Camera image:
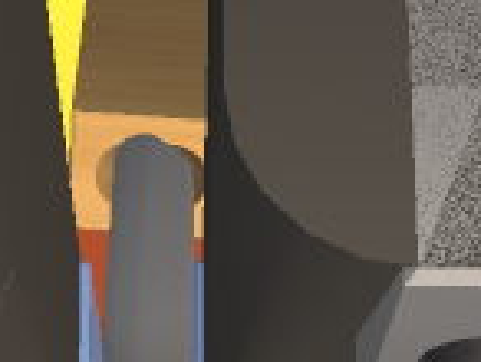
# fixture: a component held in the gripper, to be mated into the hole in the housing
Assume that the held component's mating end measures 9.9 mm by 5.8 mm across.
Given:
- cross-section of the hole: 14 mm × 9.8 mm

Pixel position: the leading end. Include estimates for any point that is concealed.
(154, 150)
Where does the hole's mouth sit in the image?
(151, 178)
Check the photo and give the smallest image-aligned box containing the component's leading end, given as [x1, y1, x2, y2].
[131, 132, 177, 168]
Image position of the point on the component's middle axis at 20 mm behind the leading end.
(152, 230)
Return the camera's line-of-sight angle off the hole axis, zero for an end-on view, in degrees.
28 degrees
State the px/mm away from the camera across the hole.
7.3
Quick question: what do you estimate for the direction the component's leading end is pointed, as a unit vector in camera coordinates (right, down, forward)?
[0.00, -0.60, 0.80]
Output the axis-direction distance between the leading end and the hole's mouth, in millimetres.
0.7 mm
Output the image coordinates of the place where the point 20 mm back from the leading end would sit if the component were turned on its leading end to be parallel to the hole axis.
(151, 234)
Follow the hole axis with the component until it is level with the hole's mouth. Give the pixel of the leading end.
(154, 148)
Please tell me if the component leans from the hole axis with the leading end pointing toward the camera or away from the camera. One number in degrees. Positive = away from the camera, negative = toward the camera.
+1
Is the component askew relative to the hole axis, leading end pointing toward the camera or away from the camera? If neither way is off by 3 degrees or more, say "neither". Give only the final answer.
neither
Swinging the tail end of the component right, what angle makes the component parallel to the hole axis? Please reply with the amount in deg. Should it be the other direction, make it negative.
0
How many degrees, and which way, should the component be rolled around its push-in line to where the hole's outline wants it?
26° counterclockwise.
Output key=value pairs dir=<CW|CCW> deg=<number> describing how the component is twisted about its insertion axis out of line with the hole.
dir=CW deg=26
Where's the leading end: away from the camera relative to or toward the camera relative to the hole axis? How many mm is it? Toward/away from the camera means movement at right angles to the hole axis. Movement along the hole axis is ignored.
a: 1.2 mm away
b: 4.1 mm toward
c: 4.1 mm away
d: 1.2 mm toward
b
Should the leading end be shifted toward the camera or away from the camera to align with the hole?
away
